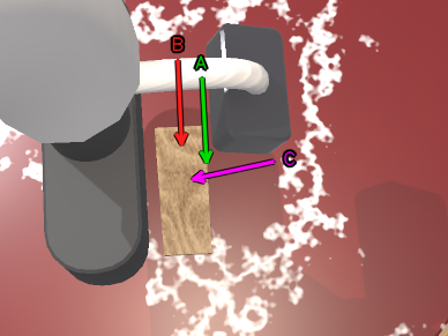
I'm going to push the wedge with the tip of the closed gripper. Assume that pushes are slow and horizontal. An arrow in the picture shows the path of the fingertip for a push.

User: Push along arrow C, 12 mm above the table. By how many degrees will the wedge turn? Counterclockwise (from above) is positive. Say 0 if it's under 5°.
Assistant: 0
